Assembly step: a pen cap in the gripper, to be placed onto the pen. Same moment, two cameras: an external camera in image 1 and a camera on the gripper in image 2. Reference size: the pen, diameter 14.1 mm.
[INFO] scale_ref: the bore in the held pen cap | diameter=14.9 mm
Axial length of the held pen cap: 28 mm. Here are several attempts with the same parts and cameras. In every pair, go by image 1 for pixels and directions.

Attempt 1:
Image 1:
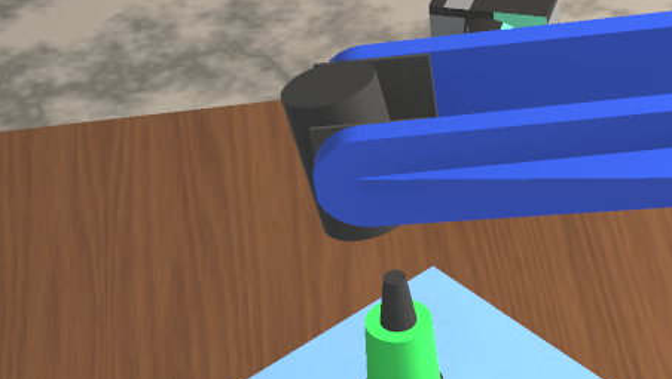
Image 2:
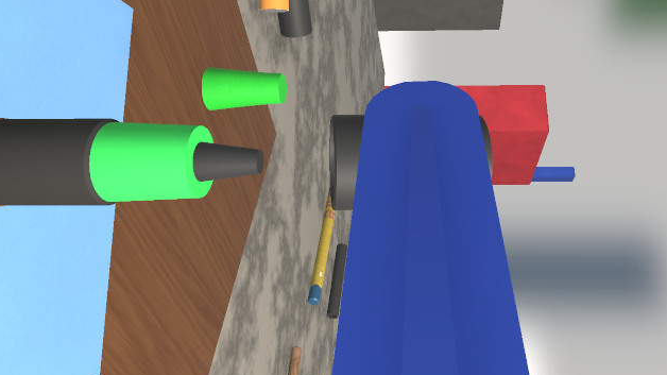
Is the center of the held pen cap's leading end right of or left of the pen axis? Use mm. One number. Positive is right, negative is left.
-3.5
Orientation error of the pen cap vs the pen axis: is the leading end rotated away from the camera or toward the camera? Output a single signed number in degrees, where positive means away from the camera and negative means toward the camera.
-10
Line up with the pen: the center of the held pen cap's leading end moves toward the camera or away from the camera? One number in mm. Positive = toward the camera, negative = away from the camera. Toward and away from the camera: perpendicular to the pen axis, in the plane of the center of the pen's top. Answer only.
4.0
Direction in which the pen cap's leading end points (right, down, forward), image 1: [0.26, 0.86, 0.45]

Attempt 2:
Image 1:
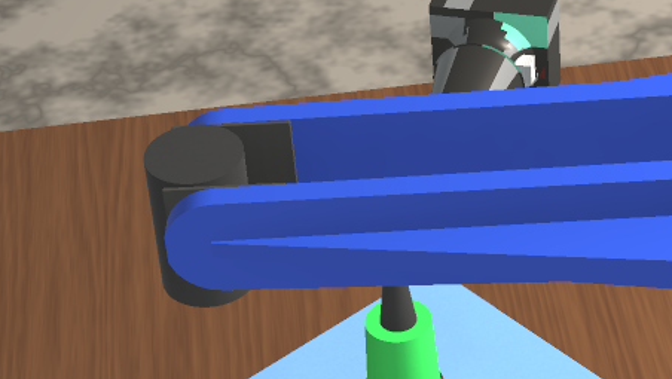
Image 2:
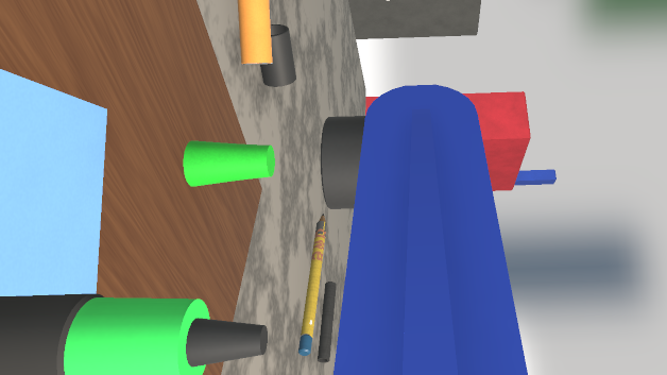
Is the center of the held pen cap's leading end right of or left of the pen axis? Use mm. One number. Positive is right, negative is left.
-33.5
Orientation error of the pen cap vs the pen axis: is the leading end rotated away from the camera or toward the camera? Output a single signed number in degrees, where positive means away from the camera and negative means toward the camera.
0
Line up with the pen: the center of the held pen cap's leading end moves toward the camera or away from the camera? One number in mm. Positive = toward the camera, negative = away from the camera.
-2.4
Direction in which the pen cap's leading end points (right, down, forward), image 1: [0.05, 0.80, 0.60]

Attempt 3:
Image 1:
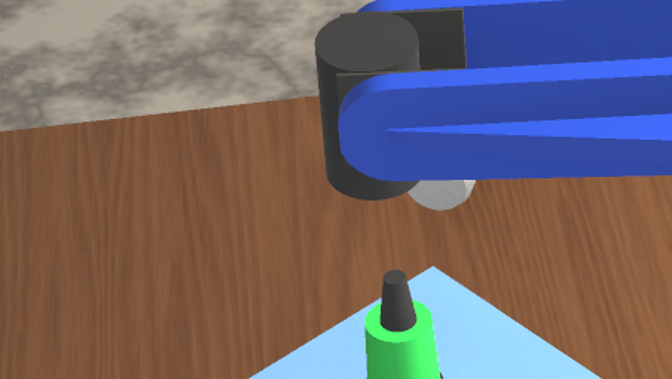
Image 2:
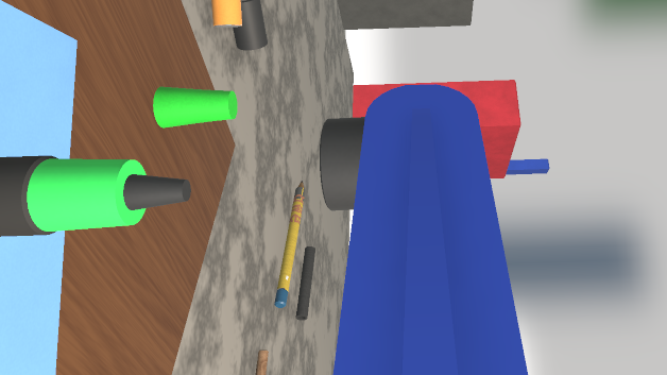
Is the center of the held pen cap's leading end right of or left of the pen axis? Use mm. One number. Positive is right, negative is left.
-1.6
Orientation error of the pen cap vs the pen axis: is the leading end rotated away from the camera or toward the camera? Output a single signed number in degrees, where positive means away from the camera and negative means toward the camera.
2
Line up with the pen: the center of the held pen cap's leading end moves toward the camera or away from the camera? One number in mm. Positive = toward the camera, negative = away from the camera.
-4.2
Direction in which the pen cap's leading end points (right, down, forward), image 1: [0.04, 0.78, 0.62]

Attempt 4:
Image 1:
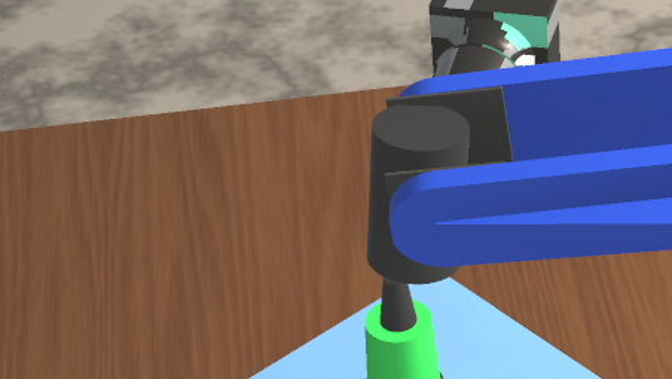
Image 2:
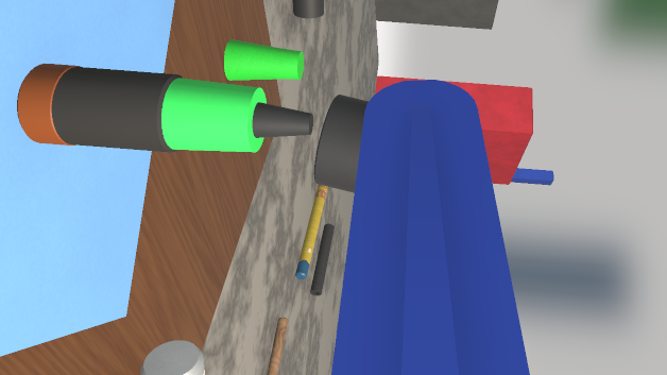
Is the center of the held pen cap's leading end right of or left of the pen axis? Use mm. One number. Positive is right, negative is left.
3.9
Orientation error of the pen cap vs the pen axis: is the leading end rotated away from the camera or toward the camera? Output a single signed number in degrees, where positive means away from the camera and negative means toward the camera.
-6
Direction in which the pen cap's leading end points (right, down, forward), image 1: [-0.04, 0.87, 0.50]

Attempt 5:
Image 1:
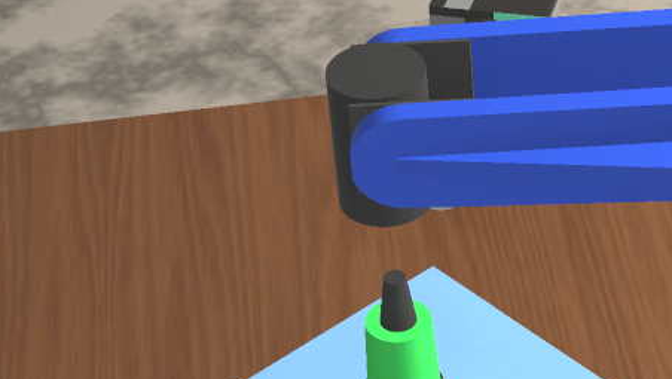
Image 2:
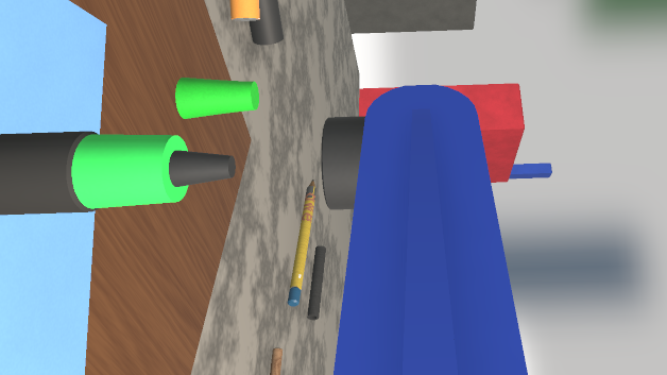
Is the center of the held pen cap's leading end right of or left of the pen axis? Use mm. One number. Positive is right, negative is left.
0.0
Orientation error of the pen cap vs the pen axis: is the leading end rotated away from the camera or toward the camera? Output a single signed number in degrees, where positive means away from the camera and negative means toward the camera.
0
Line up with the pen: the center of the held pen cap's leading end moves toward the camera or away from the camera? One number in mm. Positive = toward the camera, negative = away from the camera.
0.0
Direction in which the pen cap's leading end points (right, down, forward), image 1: [0.06, 0.80, 0.59]

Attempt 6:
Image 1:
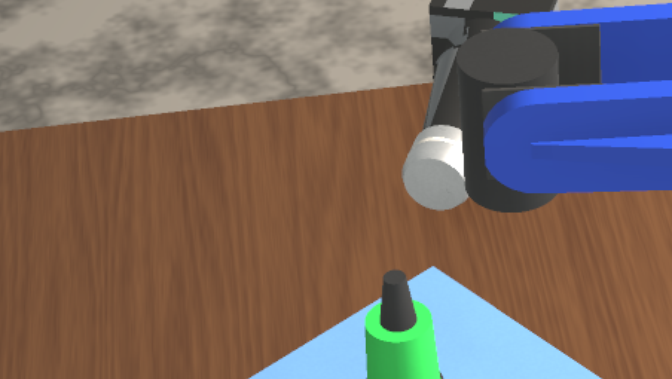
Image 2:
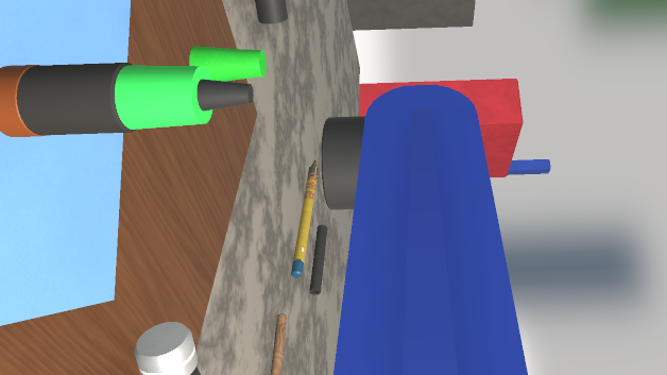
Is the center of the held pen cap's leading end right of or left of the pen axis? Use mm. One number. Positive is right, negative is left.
22.9
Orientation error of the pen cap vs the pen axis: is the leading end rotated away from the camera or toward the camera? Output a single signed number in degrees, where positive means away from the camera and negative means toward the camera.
0
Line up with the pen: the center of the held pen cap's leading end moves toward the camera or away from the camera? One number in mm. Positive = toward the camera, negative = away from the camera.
0.2
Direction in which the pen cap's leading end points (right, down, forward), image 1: [0.06, 0.80, 0.59]
